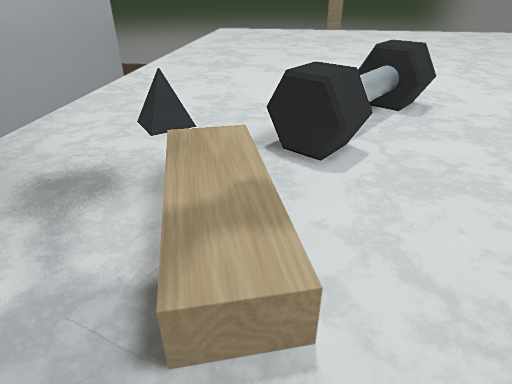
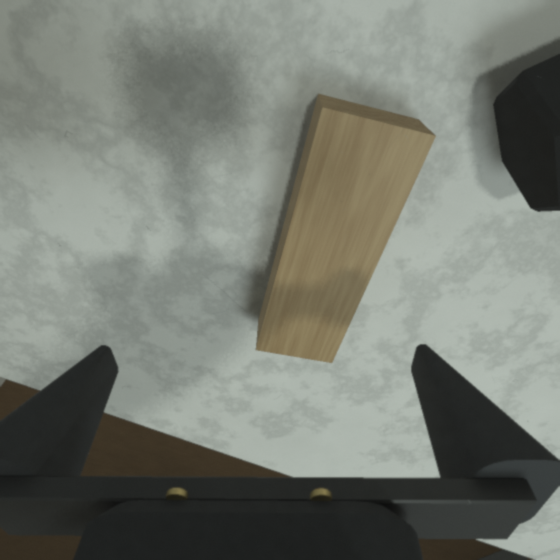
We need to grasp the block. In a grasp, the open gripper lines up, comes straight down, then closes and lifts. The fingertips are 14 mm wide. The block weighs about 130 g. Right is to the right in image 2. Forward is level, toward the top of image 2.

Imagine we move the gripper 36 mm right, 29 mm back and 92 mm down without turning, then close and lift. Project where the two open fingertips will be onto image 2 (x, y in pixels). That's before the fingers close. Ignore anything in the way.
(241, 275) and (424, 274)

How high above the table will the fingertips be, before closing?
12 mm

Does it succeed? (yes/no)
yes

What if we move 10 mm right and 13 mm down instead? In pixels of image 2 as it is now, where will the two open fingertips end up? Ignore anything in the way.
(150, 333) and (429, 332)

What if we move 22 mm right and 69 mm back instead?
(197, 458) and (430, 459)

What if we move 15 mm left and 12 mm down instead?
(87, 334) and (366, 333)

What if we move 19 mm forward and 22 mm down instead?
(122, 281) and (408, 279)
